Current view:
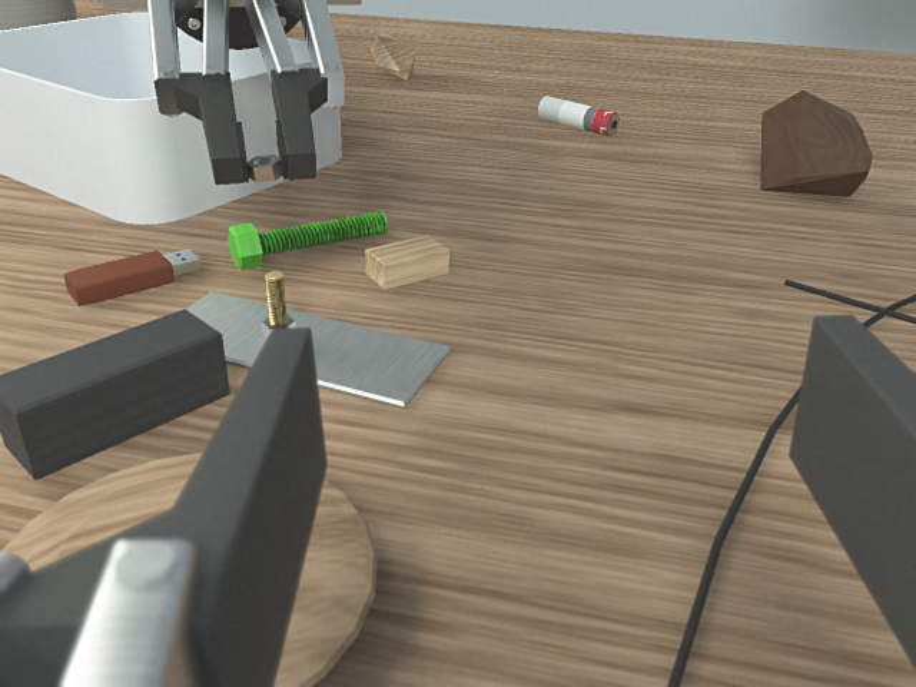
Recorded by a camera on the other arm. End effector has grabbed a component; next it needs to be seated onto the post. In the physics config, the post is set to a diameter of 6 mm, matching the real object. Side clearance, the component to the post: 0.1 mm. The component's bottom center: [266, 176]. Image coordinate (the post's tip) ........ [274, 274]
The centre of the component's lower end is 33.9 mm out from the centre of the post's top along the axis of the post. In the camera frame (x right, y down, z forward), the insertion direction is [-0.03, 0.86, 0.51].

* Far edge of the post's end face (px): [273, 270]
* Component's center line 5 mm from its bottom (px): [263, 161]
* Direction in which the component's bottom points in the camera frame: [0.08, 0.83, 0.55]
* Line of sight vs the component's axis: 69 degrees
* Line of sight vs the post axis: 64 degrees
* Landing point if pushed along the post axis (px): [276, 275]
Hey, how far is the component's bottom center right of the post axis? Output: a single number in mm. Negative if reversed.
1
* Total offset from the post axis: 1 mm
